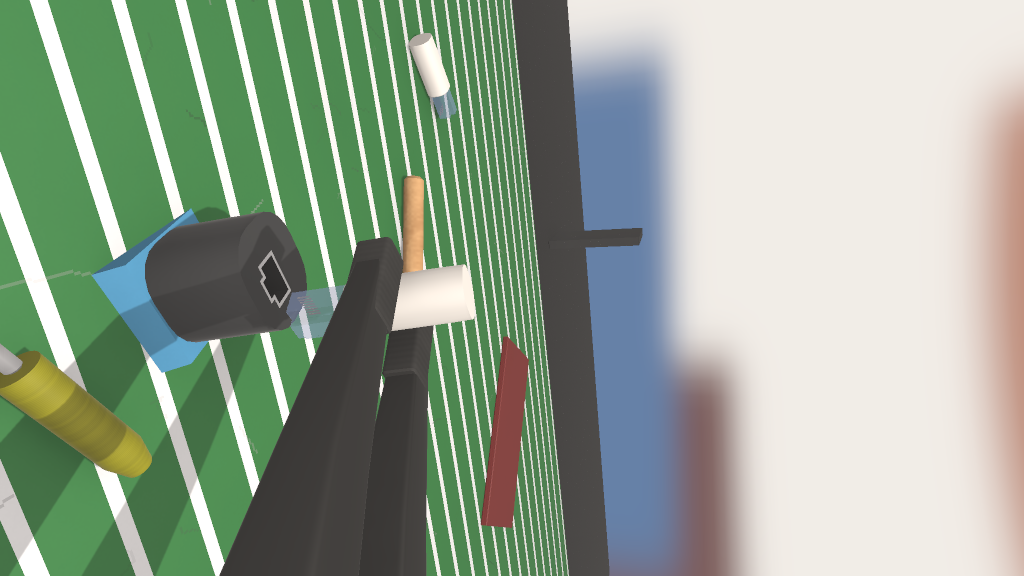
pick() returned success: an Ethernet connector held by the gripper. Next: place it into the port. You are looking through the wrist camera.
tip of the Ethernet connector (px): (298, 316)
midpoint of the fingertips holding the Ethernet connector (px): (398, 284)
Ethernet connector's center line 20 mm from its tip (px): (371, 305)
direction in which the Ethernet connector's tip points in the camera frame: [-0.99, 0.14, 0.09]
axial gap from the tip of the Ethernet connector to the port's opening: 12.5 mm
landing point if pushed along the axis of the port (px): (254, 322)

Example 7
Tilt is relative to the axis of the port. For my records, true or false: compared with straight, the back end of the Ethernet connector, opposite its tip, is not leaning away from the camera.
False

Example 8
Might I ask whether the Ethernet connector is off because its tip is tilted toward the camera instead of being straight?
Yes

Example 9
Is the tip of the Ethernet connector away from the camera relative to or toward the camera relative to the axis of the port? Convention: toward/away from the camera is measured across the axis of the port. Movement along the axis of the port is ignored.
toward

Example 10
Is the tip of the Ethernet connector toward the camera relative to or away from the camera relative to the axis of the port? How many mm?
toward, 13.4 mm

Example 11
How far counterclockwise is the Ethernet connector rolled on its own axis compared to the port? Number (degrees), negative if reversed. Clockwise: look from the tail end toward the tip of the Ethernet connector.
14.8

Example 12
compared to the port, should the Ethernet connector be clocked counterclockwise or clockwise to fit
clockwise
